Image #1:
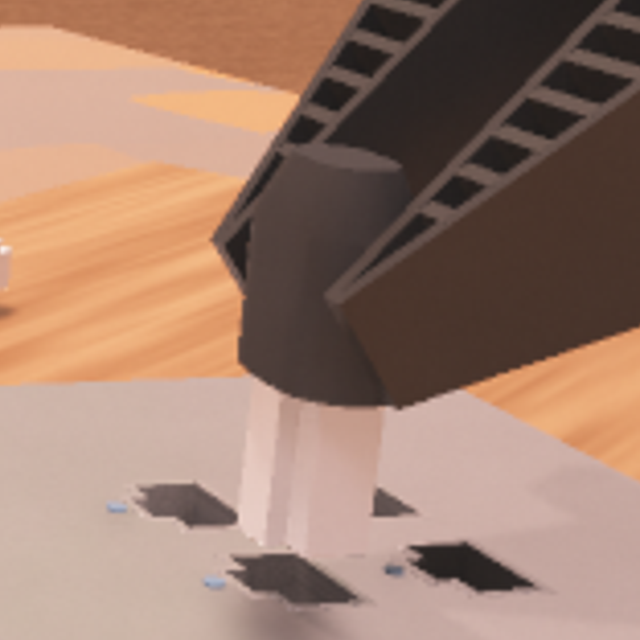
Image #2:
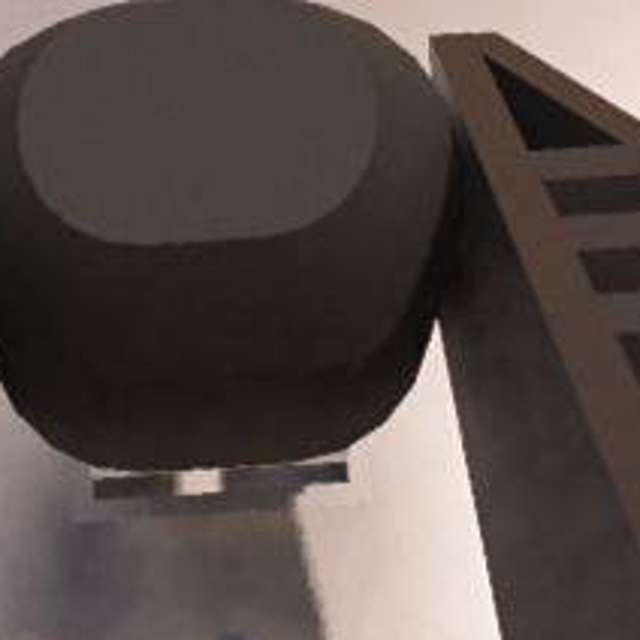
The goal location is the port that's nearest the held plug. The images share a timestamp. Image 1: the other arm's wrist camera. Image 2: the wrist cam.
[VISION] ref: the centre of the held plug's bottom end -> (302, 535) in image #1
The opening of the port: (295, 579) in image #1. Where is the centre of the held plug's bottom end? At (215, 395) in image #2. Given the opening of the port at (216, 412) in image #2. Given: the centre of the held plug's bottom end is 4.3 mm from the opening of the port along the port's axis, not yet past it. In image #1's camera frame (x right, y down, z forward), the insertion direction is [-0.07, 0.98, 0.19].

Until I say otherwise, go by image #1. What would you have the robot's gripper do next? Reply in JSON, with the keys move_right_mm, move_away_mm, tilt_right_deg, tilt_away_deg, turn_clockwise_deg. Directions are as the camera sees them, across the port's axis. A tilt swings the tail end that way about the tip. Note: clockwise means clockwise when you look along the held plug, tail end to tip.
{"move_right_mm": -0.2, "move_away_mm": -0.1, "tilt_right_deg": 0, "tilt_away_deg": 0, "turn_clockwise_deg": 0}
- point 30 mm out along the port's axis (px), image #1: (331, 266)
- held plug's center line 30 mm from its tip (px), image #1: (338, 220)
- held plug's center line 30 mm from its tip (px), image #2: (200, 177)
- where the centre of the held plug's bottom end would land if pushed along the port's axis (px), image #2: (216, 416)
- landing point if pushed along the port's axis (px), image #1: (297, 578)
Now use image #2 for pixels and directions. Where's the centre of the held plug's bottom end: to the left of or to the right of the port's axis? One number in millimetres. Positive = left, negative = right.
0
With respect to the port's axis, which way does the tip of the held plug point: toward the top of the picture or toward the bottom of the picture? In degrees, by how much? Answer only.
0°
